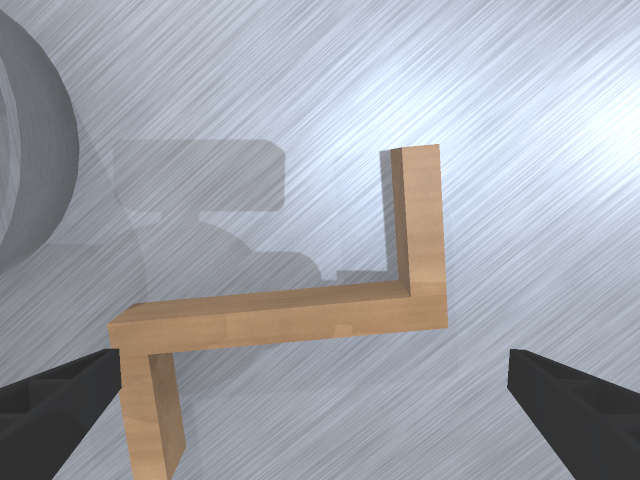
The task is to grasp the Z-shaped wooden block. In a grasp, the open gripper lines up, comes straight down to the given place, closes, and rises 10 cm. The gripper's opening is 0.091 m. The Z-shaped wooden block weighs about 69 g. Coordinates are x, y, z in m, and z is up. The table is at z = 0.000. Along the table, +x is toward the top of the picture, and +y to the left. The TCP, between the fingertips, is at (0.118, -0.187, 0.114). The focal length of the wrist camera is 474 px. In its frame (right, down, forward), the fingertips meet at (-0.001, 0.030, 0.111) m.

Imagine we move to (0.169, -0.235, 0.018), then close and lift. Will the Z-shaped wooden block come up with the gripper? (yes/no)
yes

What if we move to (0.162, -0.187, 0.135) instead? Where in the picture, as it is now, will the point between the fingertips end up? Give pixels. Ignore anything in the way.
(314, 182)

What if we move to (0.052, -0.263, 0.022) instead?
(484, 417)
